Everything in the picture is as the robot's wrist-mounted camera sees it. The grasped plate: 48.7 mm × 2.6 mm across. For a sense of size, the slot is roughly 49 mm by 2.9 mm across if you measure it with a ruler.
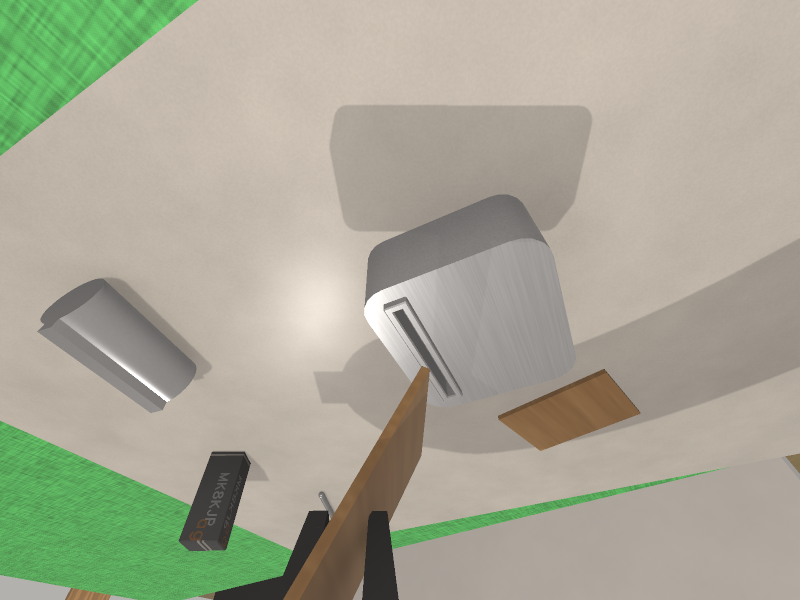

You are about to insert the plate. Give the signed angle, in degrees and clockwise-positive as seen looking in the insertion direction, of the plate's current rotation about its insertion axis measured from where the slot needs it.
+25°
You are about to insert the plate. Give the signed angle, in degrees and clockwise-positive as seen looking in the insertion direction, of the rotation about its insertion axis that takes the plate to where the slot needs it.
-25°
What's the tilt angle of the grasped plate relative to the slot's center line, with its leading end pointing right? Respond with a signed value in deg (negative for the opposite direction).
27
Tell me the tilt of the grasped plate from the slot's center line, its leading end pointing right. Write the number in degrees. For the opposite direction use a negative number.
27
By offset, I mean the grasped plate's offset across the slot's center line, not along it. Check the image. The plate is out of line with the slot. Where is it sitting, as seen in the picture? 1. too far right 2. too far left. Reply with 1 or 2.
2
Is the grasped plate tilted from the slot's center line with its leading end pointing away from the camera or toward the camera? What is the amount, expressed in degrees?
Away, 5°
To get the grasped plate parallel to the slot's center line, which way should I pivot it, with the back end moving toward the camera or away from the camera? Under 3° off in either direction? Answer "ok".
Away
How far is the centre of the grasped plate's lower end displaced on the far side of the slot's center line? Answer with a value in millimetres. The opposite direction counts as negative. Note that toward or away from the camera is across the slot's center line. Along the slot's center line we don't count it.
8.4
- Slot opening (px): [427, 358]
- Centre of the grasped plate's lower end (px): [421, 416]
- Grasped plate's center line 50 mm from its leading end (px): [335, 580]
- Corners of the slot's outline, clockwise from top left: [393, 313], [402, 310], [455, 395], [447, 397]
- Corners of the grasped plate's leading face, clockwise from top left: [422, 365], [430, 368], [421, 455], [415, 452]
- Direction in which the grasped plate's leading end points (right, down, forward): [0.45, -0.57, 0.68]
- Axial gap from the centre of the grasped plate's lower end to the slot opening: 16.9 mm
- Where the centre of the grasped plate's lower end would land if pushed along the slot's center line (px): [418, 374]
